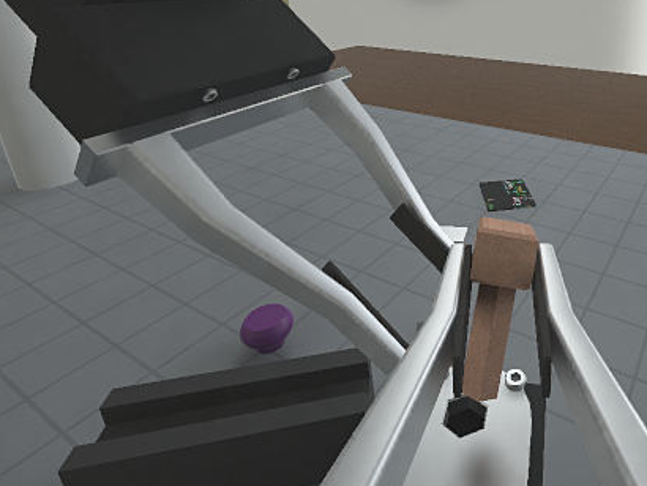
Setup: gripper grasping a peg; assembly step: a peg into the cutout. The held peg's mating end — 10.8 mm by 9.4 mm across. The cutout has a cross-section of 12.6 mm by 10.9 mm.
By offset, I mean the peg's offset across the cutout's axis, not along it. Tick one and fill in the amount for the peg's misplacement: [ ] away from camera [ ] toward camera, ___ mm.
Toward camera, 2.5 mm
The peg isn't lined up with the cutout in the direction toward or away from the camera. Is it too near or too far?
Too near
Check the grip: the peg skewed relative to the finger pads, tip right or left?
Left
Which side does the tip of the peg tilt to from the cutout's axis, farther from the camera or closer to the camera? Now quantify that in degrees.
Closer, 19 deg
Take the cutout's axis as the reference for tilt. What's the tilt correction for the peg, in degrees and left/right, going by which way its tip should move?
12° right
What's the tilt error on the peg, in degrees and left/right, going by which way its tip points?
12° left
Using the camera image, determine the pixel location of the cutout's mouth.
x=464, y=414
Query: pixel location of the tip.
x=479, y=389
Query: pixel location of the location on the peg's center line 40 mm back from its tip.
x=505, y=237
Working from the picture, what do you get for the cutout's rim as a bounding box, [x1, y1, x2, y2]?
[443, 394, 486, 435]
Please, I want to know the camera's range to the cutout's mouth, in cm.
14.9 cm
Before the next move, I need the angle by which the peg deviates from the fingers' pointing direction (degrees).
109 deg
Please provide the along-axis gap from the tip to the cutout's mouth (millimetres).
11.3 mm
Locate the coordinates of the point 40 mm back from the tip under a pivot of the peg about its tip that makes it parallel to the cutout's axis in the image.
x=476, y=258
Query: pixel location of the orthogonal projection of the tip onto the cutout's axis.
x=463, y=382
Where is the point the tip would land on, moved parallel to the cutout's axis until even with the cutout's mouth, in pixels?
x=479, y=421
